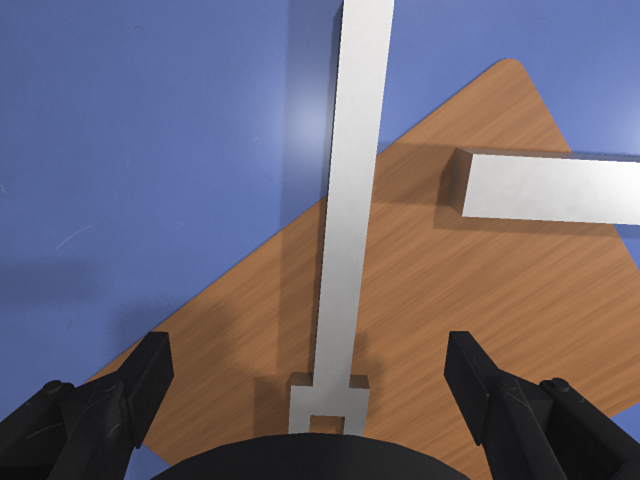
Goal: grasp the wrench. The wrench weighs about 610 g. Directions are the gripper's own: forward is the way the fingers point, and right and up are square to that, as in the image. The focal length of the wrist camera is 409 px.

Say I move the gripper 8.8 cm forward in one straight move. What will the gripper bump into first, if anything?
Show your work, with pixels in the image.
Path of the gripper's tip: (310, 353) to (310, 260)
Height above the table: 8.2 cm to -0.6 cm
After 8.4 cm, a finger hits the table at (216, 248).
Answer: The table

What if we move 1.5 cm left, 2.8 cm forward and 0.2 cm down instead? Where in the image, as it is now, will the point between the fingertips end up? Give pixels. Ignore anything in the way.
(276, 318)

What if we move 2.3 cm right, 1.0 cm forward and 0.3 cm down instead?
(367, 345)
